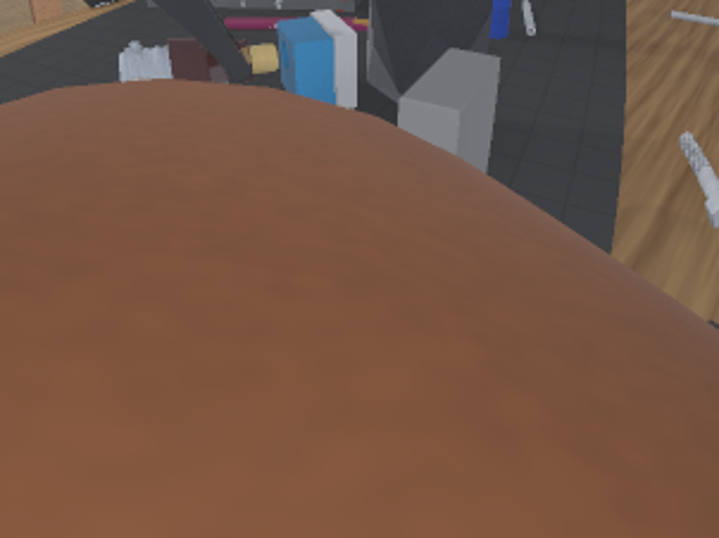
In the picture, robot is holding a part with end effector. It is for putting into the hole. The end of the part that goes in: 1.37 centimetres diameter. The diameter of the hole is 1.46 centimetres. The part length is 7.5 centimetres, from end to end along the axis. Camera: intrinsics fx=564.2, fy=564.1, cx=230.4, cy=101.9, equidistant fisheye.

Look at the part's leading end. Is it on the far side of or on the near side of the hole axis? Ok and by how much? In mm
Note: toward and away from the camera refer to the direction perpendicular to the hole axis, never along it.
Hard to tell from this view: somewhere between 9.0 mm to the near side and 15.0 mm to the far side. A closer look or another angle would help.
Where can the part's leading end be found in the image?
[275, 56]
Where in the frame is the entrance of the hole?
[285, 55]
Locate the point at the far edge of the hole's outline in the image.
[282, 55]
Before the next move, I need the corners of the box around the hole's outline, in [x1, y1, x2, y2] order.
[281, 40, 288, 69]
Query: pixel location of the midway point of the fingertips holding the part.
[239, 66]
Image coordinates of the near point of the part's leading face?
[277, 56]
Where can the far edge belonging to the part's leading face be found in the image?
[273, 57]
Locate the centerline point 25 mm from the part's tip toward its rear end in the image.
[225, 64]
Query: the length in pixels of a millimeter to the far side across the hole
0.4
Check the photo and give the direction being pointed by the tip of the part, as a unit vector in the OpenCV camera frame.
[0.98, -0.15, 0.09]
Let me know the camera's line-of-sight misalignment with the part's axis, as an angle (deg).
80°
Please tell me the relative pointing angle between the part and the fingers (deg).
61°
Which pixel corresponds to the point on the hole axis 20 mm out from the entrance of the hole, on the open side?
[245, 60]
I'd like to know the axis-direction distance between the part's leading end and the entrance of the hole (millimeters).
4.9 mm
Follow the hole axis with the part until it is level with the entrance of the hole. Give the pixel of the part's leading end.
[285, 55]
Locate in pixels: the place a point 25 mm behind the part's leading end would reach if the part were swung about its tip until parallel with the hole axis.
[225, 64]
